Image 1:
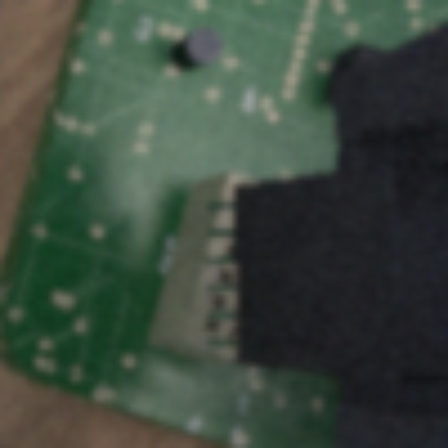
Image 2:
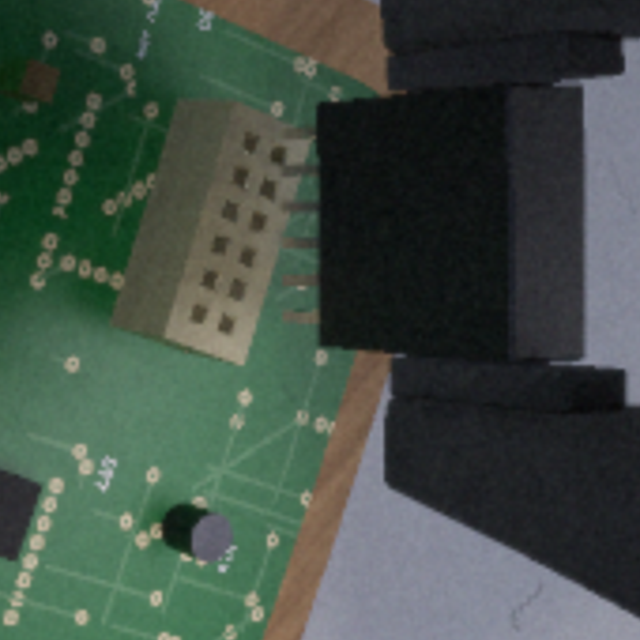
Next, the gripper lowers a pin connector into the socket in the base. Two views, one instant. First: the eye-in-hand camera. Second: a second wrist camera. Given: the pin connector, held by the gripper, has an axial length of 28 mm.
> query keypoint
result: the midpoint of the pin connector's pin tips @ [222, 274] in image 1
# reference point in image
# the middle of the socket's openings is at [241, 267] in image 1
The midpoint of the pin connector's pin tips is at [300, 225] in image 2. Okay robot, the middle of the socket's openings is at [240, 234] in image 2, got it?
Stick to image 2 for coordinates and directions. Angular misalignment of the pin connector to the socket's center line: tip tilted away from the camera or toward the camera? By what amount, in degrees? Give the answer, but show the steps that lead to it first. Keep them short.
If it were straight, the pin connector would be seen about 36° from end-on
It's seen about 32° from end-on
Its tail end leans 36 - 32 = 4° toward the camera, so its tip points away from the camera
=> Away, 4 degrees
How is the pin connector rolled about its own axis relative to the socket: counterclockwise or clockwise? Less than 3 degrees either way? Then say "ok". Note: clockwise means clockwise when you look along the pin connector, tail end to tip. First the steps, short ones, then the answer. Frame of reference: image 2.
Across its tip, its midline runs from [299, 129] to [301, 320]
Matched to the socket, that would run from [324, 134] to [275, 316]
So it's rolled about 19° counterclockwise
=> Counterclockwise
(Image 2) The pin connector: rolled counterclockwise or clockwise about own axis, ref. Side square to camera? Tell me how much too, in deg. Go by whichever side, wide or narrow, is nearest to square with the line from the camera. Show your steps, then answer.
Across its tip, its midline runs from [299, 129] to [301, 320]
Square to the camera, that would run from [299, 129] to [301, 320]
So it's rolled about 0°
=> 0 degrees
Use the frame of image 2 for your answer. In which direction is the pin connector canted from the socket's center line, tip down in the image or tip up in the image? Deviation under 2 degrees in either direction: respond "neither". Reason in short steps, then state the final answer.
Tip at [300, 225]
20 mm back along its center line: [467, 223]
If it were straight, that would be at [481, 245]
The difference has a component of 19.8 px up in the image
At about 16.19 px/mm, that's 19.8 / 16.19 = 1.2 mm
Its tail end leans asin(1.2 / 20) = 3° that way, so its tip points down in the image
=> Down
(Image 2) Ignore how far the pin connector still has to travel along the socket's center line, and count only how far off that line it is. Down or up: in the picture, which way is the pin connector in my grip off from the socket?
up
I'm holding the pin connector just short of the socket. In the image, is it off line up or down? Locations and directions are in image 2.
up
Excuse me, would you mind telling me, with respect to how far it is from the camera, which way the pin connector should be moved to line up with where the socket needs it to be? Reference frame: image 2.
Nearer the camera
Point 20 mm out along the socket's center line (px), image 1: [362, 249]
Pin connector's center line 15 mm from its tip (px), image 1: [319, 273]
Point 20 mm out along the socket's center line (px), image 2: [412, 255]
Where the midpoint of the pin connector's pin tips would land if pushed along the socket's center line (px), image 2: [279, 222]
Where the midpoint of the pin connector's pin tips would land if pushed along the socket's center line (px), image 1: [208, 276]
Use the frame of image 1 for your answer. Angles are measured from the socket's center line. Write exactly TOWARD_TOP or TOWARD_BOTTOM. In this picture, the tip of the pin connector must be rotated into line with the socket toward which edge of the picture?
TOWARD_BOTTOM
